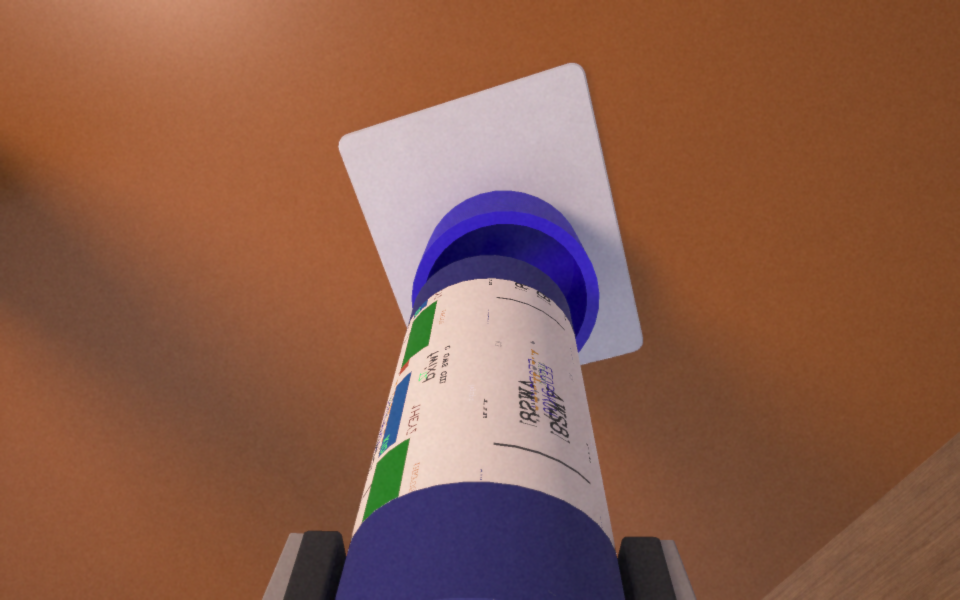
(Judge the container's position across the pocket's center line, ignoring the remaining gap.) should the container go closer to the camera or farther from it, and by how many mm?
closer to the camera, 4.4 mm

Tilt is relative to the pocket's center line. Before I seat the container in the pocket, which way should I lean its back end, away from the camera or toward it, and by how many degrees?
Toward the camera, by 9 degrees.

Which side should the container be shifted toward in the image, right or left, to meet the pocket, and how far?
Right, 5.7 mm
